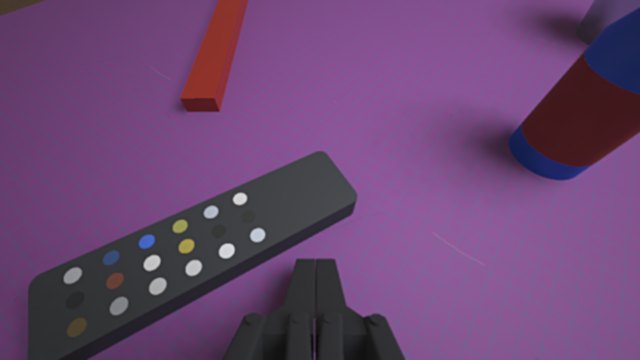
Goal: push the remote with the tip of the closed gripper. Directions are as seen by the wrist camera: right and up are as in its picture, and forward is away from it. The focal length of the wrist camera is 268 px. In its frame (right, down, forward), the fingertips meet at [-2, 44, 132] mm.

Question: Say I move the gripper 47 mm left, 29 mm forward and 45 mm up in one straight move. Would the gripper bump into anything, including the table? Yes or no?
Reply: Yes

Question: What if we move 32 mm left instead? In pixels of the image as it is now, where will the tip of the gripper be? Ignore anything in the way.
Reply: [251, 268]
